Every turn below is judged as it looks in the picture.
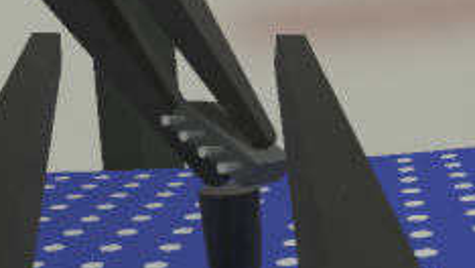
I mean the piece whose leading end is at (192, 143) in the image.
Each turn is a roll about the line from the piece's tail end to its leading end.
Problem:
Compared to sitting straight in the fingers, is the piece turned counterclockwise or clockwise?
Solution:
counterclockwise
